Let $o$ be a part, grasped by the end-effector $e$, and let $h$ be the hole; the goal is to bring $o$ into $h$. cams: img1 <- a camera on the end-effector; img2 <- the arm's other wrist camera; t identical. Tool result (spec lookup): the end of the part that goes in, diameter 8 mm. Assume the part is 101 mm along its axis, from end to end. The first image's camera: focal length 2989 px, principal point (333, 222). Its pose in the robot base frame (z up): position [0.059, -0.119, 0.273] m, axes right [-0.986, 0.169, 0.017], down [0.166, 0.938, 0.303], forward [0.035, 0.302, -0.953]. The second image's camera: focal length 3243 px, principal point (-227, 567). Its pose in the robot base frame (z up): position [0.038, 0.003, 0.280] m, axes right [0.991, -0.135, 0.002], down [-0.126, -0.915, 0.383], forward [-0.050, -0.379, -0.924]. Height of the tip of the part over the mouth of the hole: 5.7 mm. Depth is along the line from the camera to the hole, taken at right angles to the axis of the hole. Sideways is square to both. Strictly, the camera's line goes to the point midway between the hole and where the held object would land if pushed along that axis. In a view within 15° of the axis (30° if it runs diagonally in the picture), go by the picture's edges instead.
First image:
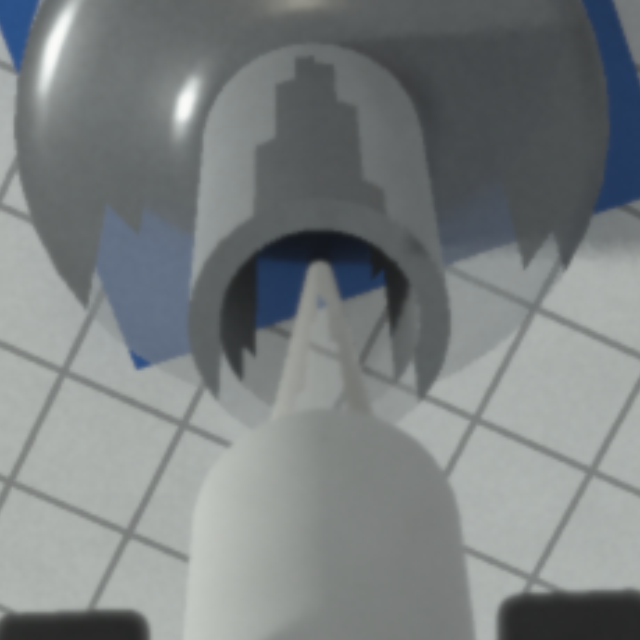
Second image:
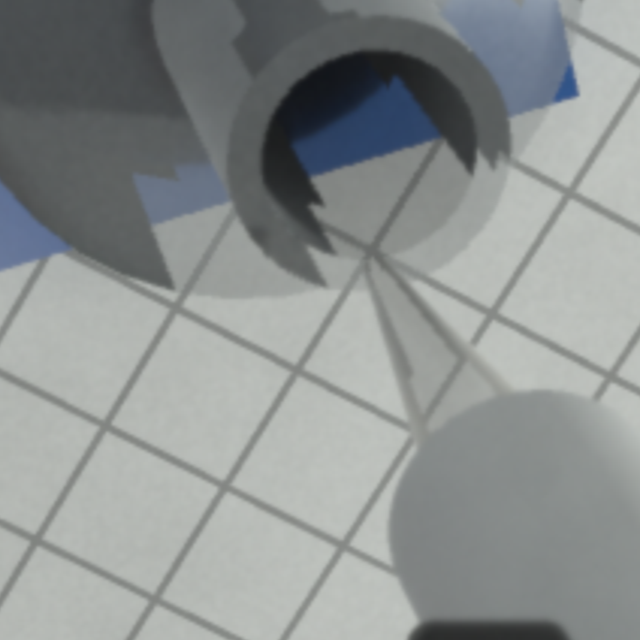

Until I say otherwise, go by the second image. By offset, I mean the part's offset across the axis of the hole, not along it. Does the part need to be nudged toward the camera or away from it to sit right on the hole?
Toward it
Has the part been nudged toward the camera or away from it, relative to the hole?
Away from it
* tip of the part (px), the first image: (319, 273)
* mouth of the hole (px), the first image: (319, 324)
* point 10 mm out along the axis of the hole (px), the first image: (321, 378)
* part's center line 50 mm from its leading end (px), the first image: (328, 613)
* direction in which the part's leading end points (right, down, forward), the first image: [-0.01, -0.30, 0.95]
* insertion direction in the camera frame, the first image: [-0.02, -0.30, 0.95]
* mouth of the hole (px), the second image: (369, 155)
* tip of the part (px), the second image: (376, 270)
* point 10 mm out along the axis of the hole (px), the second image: (398, 201)
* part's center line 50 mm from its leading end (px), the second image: (573, 597)
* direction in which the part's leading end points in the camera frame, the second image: [-0.01, -0.38, 0.92]
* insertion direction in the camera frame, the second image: [0.00, -0.38, 0.92]
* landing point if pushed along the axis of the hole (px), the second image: (360, 242)
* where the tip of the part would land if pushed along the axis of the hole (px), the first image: (318, 245)
